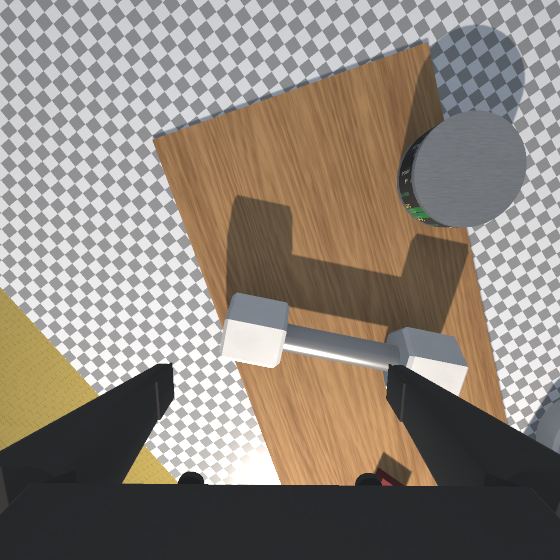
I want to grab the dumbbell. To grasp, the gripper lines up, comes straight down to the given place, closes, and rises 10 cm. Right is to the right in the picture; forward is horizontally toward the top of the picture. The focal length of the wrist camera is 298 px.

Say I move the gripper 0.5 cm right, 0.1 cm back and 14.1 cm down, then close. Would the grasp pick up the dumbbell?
No.
